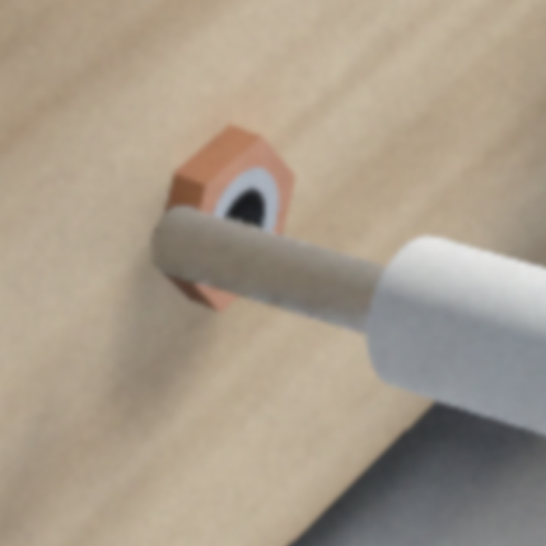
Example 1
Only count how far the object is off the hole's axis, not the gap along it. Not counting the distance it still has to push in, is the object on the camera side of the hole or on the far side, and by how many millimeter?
On the camera side, 8 mm.
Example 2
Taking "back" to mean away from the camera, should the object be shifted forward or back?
back
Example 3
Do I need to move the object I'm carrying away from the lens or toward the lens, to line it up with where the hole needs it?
I need to move it away from the lens.
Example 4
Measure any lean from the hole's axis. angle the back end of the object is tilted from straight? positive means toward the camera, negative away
+6°
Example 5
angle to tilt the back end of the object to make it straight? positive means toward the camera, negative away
-6°
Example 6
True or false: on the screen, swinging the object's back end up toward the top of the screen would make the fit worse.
True
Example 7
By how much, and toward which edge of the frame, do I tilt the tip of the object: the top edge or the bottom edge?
3° toward the top edge
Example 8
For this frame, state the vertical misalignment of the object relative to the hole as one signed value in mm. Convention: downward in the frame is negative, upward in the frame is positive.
-2 mm
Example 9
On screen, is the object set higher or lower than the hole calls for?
lower
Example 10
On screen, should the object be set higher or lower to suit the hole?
higher
